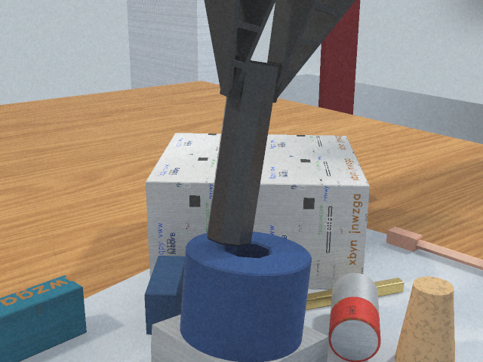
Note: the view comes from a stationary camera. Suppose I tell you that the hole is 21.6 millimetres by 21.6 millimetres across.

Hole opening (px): [247, 248]
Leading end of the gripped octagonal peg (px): [228, 239]
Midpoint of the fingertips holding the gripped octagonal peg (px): [248, 98]
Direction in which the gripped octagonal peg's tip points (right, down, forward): [-0.15, 0.98, 0.16]
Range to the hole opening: 29.9 cm
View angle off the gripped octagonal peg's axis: 75 degrees
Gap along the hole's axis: 4.1 mm
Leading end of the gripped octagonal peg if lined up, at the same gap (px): [248, 240]
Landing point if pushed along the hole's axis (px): [227, 248]
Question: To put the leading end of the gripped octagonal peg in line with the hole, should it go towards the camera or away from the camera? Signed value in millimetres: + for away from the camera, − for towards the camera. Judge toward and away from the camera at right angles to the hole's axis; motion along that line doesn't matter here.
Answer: 1.6
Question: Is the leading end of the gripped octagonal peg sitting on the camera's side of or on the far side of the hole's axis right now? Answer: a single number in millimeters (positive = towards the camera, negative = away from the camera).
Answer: 1.6
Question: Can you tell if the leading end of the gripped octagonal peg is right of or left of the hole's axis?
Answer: Left
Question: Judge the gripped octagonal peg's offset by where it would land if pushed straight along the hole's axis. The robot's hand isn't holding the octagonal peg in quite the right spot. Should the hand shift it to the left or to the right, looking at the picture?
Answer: It should shift it to the right.
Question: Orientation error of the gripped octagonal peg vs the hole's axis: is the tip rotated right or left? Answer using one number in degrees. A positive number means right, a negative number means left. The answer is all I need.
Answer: -3
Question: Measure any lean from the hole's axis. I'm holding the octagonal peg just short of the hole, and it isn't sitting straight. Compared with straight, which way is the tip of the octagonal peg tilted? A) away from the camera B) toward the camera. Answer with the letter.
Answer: B
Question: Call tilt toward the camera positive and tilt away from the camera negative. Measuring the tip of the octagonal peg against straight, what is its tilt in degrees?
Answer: +4°
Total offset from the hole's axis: 9.8 mm
